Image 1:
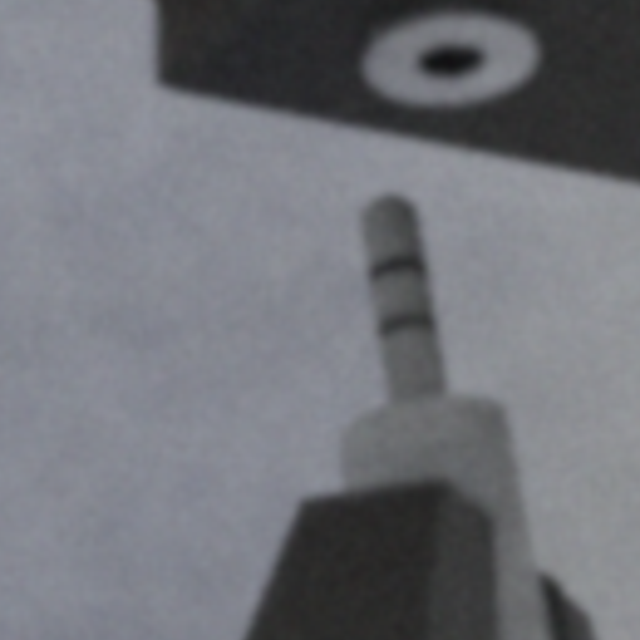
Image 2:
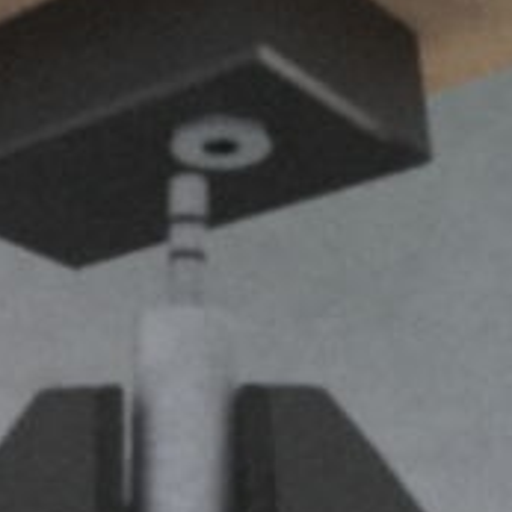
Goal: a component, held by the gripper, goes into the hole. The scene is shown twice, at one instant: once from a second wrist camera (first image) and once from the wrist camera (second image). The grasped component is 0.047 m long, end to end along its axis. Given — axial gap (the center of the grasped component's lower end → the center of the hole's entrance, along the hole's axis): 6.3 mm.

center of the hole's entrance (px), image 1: [450, 60]
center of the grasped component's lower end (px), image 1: [386, 204]
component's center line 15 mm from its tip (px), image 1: [426, 445]
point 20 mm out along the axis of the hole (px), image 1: [483, 381]
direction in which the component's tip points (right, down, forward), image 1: [-0.13, -0.83, 0.53]
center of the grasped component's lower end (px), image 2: [188, 178]
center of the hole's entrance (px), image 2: [221, 146]
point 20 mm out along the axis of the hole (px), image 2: [227, 334]
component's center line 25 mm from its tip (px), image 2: [184, 441]
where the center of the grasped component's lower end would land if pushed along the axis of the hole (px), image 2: [187, 120]
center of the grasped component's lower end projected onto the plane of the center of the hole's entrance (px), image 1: [379, 111]

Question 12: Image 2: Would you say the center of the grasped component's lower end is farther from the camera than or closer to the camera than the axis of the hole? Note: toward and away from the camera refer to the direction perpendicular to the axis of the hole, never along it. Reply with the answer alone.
closer

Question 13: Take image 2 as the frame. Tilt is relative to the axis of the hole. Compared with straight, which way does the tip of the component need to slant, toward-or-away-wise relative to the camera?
Away from the camera

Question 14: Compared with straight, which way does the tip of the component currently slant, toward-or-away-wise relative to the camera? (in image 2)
Toward the camera

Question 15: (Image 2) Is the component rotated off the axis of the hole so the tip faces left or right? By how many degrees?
right, 2°

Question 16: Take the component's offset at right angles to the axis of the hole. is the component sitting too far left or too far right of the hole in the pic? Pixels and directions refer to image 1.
too far left

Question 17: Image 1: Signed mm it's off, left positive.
4.5 mm
